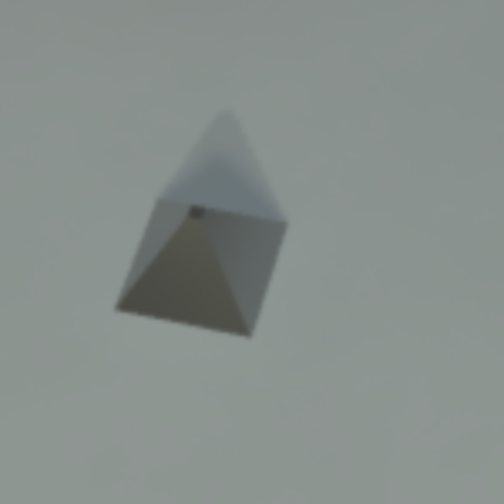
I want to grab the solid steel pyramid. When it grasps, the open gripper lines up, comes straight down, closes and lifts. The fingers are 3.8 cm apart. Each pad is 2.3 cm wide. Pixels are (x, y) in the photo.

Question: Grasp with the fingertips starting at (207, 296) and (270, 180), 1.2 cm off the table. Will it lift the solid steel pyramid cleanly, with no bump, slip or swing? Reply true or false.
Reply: false
